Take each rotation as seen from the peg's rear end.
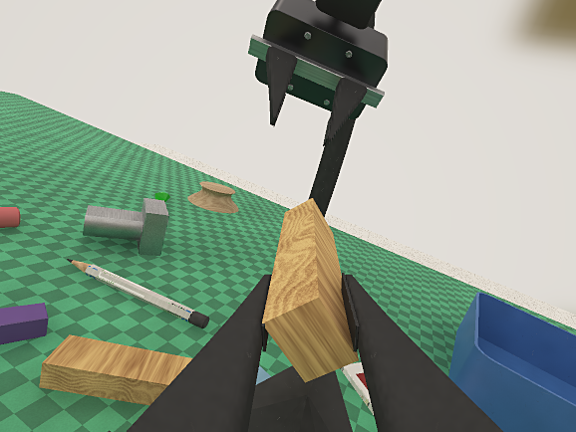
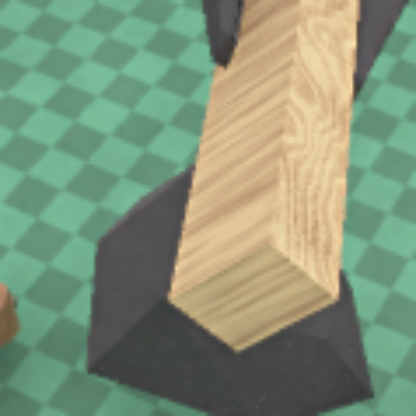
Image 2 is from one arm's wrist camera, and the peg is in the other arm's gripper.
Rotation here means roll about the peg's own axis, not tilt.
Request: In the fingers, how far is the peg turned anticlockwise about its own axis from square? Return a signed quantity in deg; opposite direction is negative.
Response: +29
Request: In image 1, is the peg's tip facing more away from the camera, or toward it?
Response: away
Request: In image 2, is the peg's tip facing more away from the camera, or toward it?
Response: toward
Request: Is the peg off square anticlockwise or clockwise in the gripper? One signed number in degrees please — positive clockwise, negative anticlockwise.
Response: -29
